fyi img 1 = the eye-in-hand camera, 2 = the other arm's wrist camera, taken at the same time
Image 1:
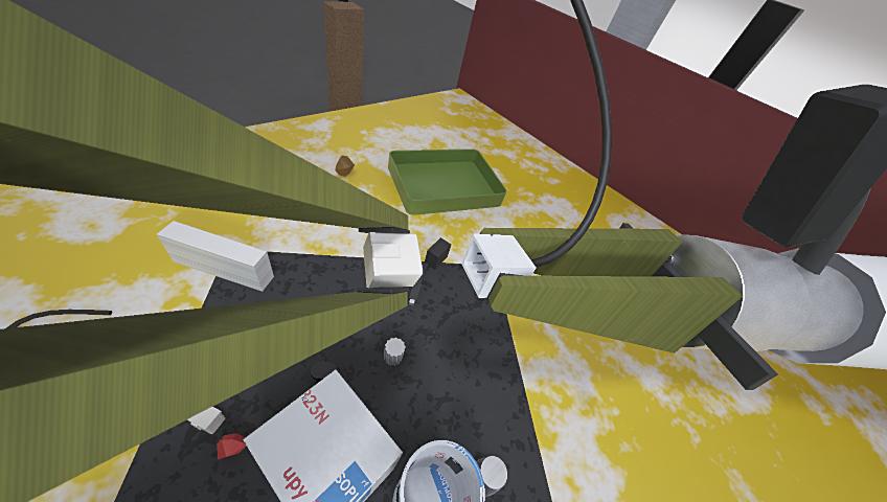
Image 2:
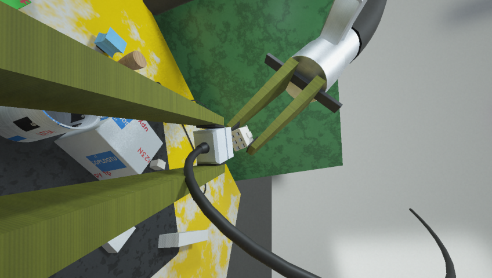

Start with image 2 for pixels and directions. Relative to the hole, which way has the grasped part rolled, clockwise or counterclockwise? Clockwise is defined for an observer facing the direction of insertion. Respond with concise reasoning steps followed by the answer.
Across its leading end, its midline runs from [232, 131] to [241, 149]
Matched to the hole, that would run from [236, 130] to [238, 149]
So it's rolled about 21° clockwise
Answer: Clockwise
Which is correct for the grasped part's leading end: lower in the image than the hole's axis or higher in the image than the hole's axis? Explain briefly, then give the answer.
Leading end at [237, 140], hole at [221, 142]
Gap along the axis ≈ 29.0 mm
Pushed straight in, it lands at [222, 145]
Its miss has a component of 3.4 px down in the image
Scale that way ≈ 1.25 px/mm
Offset = 3.4 / 1.25 = 2.7 mm
Answer: Lower
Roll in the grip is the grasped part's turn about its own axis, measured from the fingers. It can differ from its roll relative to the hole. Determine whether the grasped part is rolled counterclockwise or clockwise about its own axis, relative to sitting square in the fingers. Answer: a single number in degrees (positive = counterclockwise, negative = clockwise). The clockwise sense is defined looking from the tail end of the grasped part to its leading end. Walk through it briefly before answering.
Across its leading end, its midline runs from [232, 131] to [241, 149]
Square in the fingers, that would run from [229, 133] to [244, 146]
So it's rolled about 27° counterclockwise
Answer: +27
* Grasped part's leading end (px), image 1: [414, 260]
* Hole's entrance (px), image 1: [475, 265]
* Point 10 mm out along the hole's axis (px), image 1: [456, 265]
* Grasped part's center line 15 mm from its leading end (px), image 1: [379, 260]
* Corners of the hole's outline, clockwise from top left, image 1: [473, 239], [490, 267], [478, 291], [463, 263]
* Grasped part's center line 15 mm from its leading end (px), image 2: [243, 137]
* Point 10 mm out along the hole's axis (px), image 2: [227, 140]
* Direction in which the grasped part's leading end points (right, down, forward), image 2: [-0.36, 0.15, -0.92]
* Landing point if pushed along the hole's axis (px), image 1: [473, 261]
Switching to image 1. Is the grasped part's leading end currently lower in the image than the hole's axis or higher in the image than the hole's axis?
Higher
